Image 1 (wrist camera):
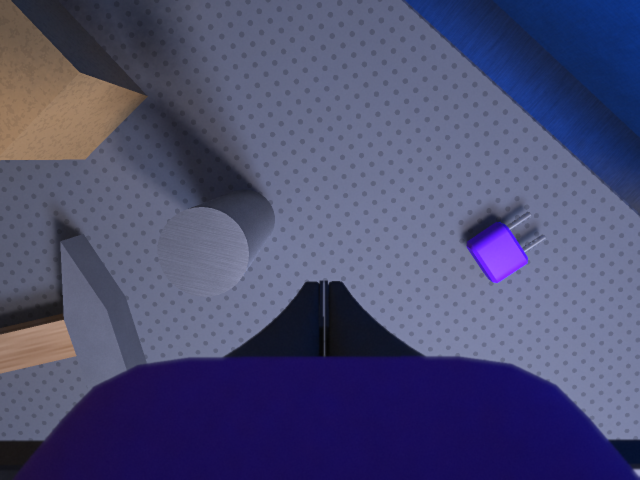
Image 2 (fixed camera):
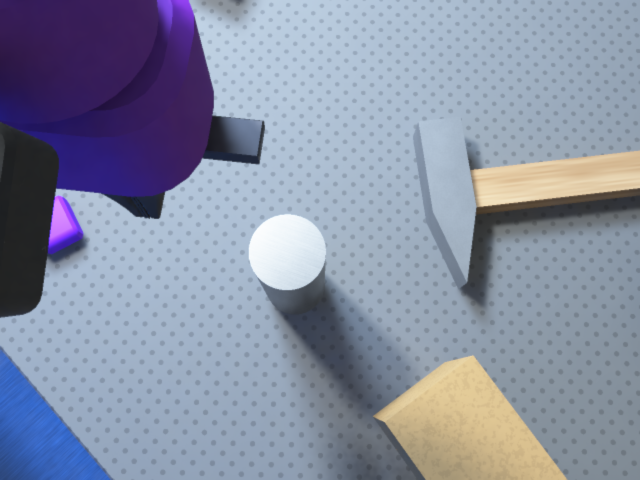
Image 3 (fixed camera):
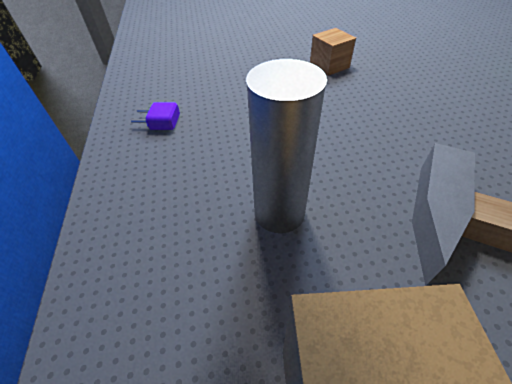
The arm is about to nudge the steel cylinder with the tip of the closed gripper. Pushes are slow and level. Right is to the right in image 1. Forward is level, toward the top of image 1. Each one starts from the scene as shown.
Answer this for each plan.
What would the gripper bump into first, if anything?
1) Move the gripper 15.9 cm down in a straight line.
The steel cylinder
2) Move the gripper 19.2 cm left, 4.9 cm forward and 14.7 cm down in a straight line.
The box
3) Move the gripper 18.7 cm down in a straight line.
The steel cylinder
